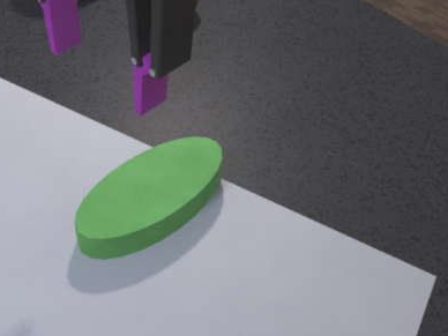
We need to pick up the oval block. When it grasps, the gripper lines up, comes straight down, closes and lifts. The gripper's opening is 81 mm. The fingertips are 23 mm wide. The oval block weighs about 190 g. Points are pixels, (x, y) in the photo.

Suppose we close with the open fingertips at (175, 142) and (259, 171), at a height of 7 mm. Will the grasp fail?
Yes.
